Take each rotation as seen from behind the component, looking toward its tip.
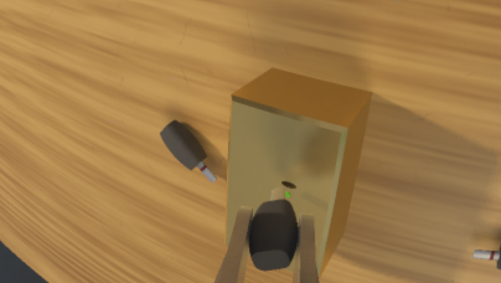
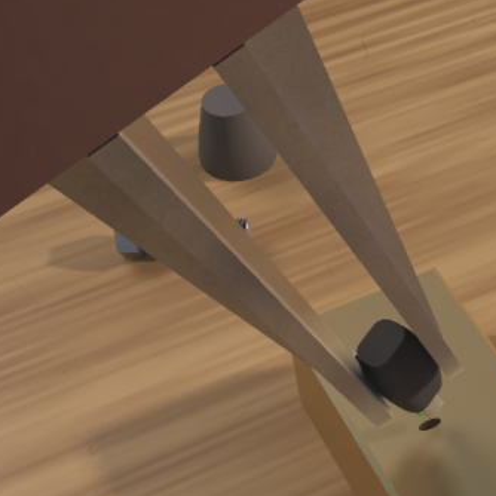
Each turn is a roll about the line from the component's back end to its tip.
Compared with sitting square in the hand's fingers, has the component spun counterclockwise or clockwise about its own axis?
counterclockwise
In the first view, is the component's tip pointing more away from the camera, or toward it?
away
